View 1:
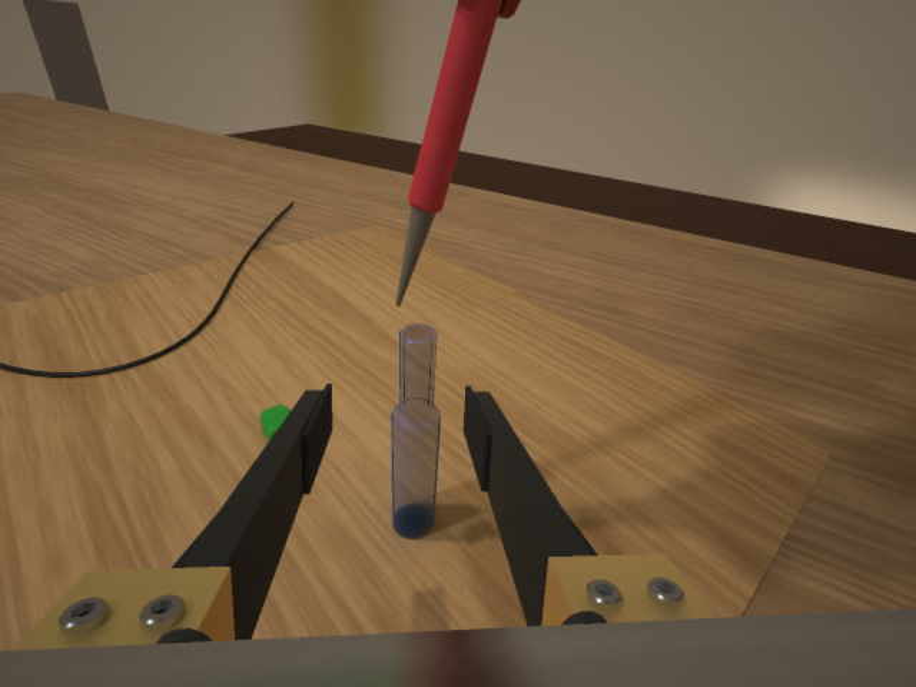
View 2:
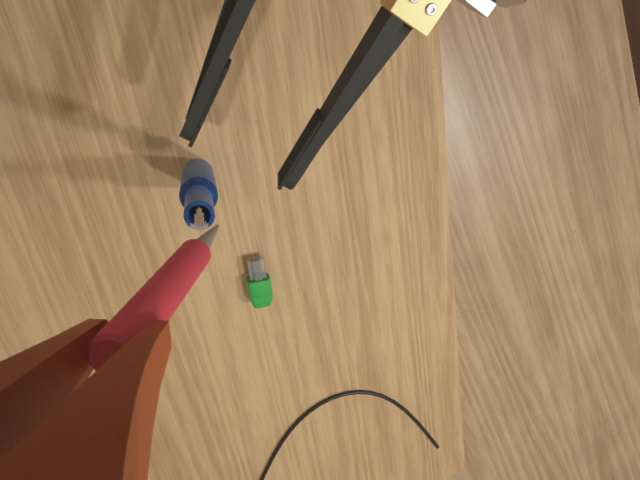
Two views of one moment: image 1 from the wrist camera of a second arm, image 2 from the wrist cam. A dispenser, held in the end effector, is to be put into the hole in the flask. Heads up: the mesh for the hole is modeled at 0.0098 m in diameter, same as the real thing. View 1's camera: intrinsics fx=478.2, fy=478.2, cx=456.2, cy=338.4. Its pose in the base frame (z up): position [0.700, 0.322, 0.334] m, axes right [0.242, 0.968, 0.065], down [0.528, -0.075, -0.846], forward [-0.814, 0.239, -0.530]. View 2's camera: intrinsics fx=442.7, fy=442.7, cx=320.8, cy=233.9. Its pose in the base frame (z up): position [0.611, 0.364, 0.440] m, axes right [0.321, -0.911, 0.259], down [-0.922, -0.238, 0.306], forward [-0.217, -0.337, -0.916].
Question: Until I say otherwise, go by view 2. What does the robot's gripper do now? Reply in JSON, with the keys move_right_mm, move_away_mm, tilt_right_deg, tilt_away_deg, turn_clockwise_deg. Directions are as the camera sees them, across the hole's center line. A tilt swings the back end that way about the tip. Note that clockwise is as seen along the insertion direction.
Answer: {"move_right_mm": -7.1, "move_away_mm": -1.9, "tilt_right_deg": 15, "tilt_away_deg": 1, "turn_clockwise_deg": 0}

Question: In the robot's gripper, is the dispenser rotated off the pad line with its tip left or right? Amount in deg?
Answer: 0.0 deg
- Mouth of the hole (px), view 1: (418, 332)
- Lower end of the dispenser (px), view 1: (397, 305)
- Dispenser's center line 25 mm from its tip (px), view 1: (417, 234)
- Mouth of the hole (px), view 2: (199, 215)
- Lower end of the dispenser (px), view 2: (217, 226)
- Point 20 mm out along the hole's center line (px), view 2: (199, 229)
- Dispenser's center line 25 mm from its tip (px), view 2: (202, 245)
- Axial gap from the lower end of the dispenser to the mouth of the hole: 11.6 mm
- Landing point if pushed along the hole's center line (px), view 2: (216, 218)
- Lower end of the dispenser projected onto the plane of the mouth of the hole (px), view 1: (397, 335)
